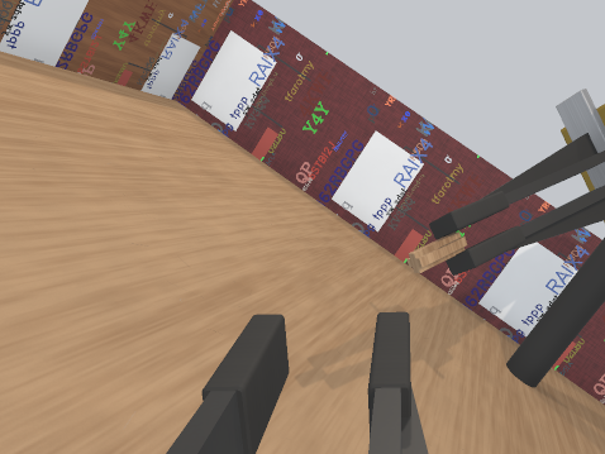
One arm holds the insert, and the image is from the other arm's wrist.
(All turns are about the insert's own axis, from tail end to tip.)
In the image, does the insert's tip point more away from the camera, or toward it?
Toward

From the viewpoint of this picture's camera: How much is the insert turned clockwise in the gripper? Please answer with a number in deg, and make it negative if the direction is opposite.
14
